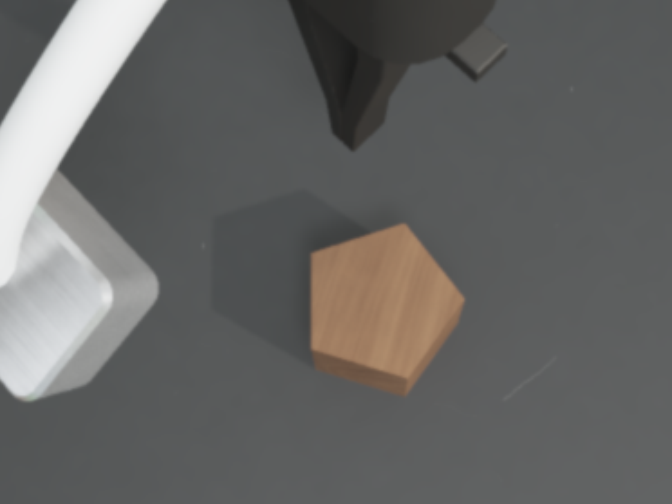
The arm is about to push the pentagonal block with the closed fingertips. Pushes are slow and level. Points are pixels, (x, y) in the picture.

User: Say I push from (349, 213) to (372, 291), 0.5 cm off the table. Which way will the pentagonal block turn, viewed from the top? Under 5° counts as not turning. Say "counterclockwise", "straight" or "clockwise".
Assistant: straight
